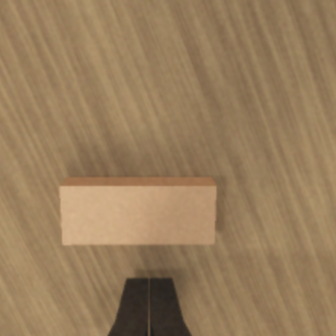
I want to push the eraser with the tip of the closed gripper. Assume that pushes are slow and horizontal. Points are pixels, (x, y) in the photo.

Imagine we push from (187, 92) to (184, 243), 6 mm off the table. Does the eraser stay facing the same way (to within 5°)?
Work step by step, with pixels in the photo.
In the photo, it goes mostly down.
The center of mass is at (138, 210).
The push's line passes right of the center of mass.
Pushing down, right of the center of mass, turns it clockwise.
Answer: No
